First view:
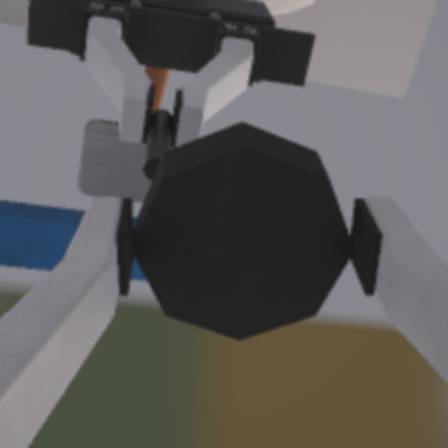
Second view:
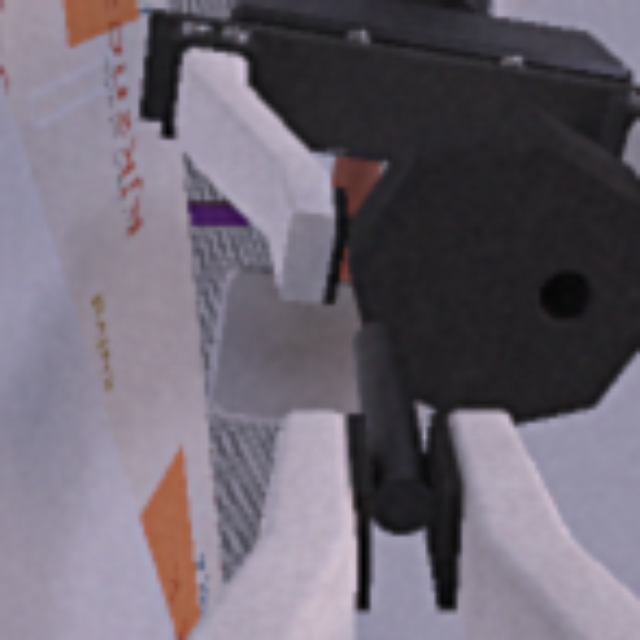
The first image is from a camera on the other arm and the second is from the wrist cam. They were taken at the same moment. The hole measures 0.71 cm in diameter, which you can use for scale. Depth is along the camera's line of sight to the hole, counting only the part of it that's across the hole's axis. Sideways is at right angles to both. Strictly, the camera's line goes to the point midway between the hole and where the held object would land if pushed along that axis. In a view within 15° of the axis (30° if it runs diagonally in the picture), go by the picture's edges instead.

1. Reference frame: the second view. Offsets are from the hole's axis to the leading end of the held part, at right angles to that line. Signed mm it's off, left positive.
24.3 mm
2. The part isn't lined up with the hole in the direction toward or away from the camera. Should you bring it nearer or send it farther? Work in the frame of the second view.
Farther
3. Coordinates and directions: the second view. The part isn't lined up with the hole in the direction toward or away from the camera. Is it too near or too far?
Too near
